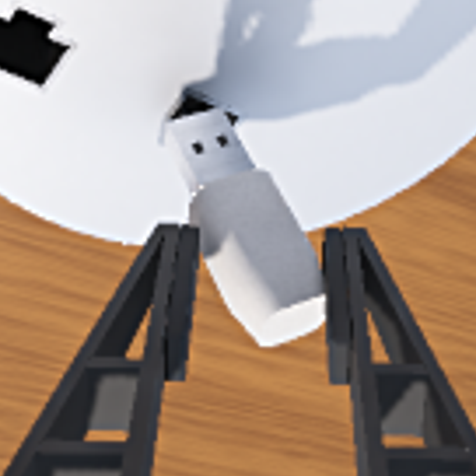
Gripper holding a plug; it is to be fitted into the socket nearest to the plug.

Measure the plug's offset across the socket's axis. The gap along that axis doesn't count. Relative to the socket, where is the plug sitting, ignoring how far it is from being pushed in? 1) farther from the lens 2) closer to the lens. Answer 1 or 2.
2

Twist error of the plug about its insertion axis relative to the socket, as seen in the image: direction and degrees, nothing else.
counterclockwise 33°

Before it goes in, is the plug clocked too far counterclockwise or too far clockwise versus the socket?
counterclockwise

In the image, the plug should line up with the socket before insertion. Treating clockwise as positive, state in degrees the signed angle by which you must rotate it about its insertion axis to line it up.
+33°

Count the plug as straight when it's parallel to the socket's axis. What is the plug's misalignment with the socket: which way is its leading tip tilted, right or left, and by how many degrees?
Left, 10 degrees

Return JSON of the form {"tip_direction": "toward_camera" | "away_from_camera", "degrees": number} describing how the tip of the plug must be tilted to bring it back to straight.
{"tip_direction": "away_from_camera", "degrees": 15}

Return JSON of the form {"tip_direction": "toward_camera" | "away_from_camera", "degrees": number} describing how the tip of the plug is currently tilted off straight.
{"tip_direction": "toward_camera", "degrees": 15}

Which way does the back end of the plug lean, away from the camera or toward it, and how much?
Away from the camera, 15 degrees.

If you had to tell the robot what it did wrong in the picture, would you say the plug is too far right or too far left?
I'd say it's too far left.
